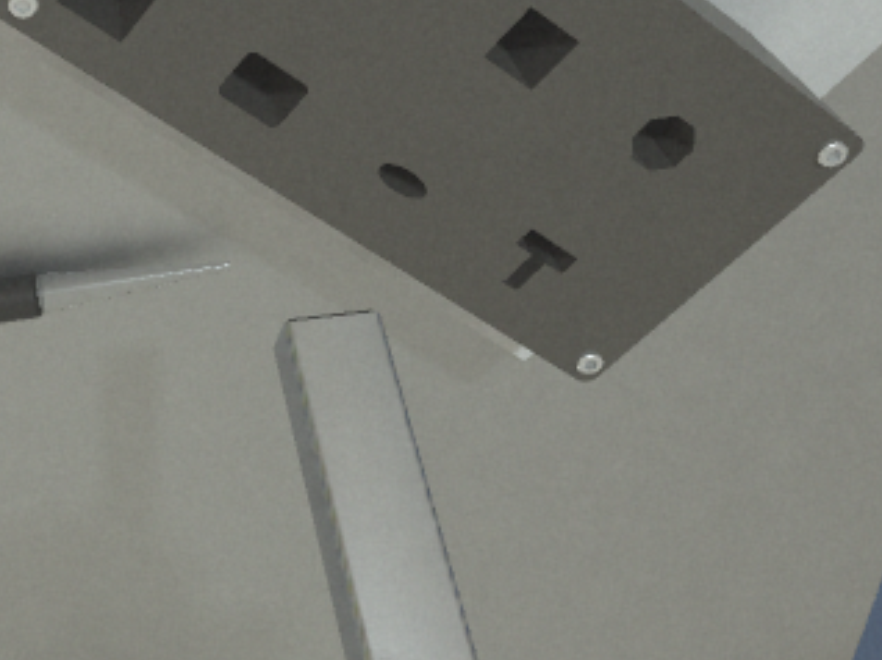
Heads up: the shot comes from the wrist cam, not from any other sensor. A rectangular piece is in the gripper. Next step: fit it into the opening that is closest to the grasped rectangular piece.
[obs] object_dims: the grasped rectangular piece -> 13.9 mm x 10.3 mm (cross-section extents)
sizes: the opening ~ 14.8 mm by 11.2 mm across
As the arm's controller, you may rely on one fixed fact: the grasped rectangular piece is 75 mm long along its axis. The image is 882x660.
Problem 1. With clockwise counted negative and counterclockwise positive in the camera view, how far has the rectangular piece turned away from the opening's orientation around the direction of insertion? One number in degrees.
+35°
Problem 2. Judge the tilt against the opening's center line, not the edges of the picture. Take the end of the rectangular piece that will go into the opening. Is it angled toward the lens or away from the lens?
Toward the lens
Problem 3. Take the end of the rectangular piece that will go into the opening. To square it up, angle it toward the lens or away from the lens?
Away from the lens
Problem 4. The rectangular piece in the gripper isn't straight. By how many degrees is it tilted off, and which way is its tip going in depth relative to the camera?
30°, tip toward the camera
